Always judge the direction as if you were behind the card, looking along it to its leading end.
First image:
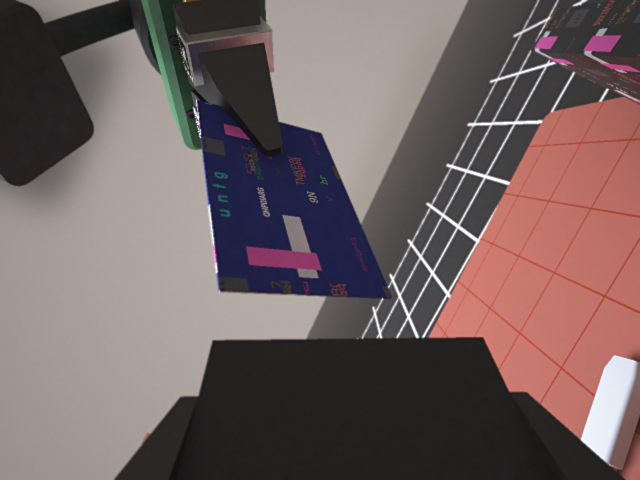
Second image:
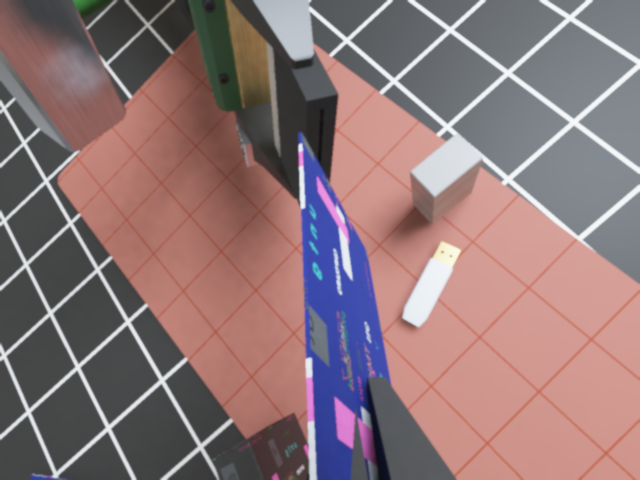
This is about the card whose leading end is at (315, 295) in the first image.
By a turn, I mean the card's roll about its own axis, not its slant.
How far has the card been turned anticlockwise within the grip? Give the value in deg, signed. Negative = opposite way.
23
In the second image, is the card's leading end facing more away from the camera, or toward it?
away
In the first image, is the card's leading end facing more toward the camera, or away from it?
toward
